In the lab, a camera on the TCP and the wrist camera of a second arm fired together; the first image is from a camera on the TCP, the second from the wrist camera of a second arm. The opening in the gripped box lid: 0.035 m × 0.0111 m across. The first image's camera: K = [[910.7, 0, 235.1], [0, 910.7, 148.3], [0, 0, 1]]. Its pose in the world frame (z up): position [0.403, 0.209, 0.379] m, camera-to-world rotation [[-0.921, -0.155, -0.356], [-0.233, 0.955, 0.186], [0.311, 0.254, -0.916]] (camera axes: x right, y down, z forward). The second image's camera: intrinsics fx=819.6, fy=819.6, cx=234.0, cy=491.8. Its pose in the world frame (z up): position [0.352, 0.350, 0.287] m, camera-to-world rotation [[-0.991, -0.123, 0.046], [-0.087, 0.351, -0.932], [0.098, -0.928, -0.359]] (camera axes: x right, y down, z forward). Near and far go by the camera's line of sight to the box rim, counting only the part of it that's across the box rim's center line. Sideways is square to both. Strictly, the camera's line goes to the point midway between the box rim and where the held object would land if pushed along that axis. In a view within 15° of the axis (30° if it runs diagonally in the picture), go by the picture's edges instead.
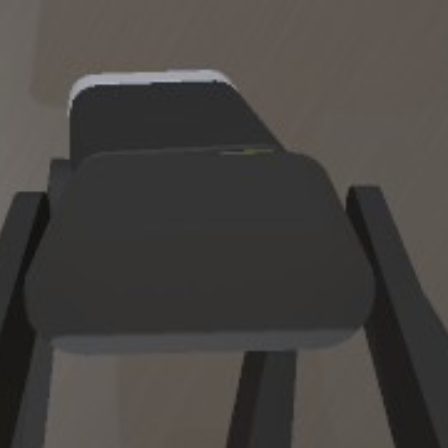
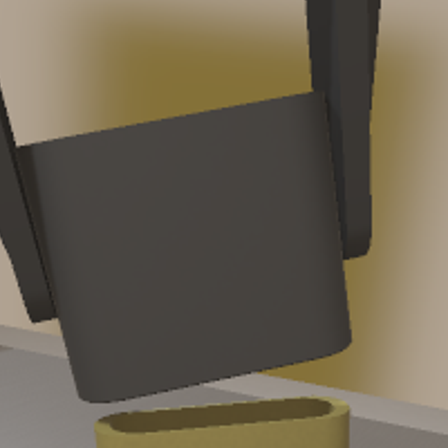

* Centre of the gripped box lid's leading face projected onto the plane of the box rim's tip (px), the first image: [193, 187]
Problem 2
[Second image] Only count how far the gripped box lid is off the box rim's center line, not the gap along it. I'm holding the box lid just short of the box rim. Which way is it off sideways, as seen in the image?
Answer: Left.
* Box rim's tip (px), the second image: [223, 414]
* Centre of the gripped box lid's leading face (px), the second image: [215, 367]
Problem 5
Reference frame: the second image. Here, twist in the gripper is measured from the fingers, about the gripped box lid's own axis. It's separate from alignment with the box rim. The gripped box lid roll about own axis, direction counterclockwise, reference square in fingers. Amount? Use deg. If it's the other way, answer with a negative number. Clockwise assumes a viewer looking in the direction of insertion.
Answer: 0
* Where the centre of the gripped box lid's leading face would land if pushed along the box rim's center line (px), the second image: [217, 407]
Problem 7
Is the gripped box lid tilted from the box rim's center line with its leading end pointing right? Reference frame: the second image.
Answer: Yes
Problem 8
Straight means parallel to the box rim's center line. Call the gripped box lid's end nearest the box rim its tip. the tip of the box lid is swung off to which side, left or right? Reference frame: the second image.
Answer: right
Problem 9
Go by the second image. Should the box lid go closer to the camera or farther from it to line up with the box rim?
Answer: Closer
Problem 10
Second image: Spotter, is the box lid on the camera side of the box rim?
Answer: No
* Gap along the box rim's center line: 0.6 cm
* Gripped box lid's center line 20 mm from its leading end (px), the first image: [200, 254]
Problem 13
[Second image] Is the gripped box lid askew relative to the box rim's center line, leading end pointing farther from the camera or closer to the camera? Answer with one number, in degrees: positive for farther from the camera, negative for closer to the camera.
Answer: 1
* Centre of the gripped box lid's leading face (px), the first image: [199, 199]
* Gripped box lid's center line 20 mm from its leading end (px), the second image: [187, 214]
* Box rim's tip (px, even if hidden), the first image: [195, 209]
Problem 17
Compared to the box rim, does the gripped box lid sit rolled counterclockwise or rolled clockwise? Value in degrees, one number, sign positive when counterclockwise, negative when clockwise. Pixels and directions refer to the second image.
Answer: 0
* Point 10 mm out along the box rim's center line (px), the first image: [205, 234]
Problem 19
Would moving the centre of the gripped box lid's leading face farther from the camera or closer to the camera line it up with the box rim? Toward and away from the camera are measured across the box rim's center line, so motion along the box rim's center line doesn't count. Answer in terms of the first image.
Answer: Farther
